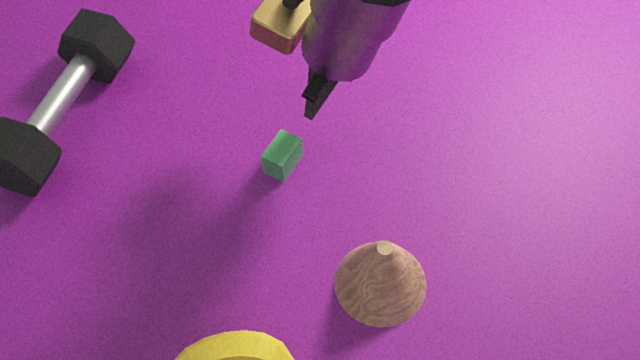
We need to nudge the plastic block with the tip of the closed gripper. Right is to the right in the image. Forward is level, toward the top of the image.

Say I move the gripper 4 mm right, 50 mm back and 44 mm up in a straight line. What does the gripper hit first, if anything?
Nothing
